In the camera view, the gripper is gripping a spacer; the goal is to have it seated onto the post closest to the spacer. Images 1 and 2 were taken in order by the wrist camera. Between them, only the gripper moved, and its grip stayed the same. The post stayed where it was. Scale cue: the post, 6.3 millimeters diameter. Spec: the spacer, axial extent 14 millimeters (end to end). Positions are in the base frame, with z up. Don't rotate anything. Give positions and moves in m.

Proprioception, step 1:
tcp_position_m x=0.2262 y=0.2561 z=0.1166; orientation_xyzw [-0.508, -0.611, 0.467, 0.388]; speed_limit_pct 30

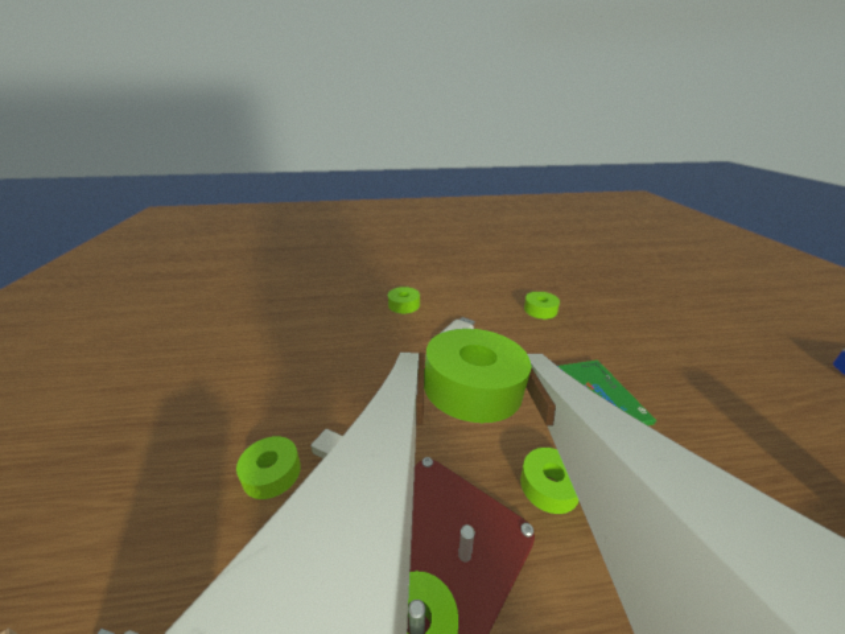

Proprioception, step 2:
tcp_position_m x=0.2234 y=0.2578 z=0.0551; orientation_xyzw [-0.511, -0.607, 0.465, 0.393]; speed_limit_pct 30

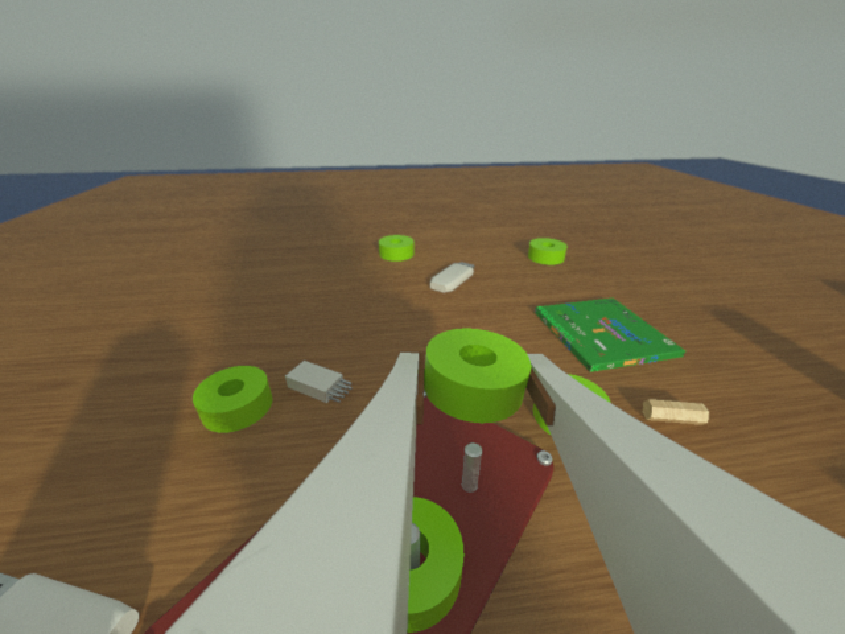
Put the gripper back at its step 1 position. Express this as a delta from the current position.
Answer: x=0.0028 y=-0.0017 z=0.0615
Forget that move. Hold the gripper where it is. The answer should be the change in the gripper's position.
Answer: x=0.0000 y=0.0000 z=0.0000
